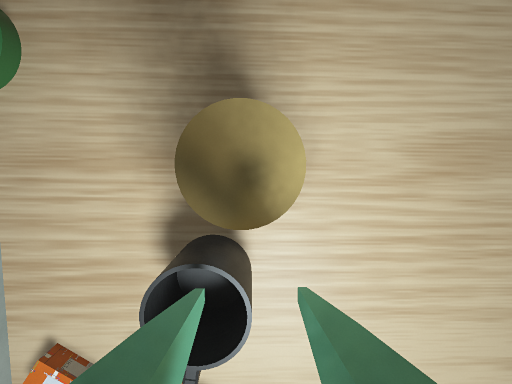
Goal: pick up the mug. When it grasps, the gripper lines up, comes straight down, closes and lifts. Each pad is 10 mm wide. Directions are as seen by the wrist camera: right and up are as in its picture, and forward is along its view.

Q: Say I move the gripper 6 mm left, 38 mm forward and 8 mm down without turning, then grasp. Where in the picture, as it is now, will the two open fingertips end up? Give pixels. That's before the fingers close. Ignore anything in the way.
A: (207, 283) and (281, 282)

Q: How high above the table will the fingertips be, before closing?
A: 56 mm

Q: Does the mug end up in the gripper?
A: Yes

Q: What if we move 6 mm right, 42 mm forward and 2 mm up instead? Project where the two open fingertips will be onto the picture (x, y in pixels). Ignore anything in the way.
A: (223, 269) and (295, 268)

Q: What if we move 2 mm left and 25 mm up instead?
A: (202, 256) and (294, 255)

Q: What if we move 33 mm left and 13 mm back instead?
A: (144, 304) and (246, 303)

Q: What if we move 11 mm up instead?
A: (204, 277) and (297, 276)

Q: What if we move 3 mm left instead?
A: (199, 294) and (292, 293)

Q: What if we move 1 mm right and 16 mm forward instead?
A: (211, 284) and (294, 283)

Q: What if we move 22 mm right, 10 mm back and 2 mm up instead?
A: (236, 298) and (335, 296)

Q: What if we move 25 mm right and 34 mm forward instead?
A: (245, 275) and (321, 274)
